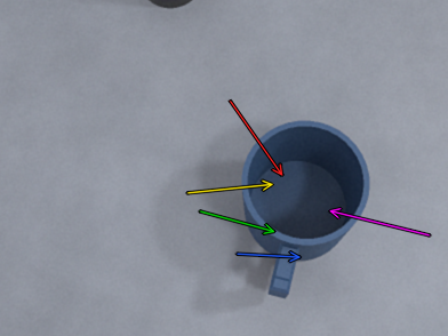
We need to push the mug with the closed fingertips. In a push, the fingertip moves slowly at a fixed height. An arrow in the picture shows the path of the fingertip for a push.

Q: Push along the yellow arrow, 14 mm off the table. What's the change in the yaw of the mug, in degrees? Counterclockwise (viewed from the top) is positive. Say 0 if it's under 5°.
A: -20

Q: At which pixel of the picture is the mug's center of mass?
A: (298, 206)

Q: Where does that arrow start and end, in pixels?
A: From (187, 193) to (271, 184)
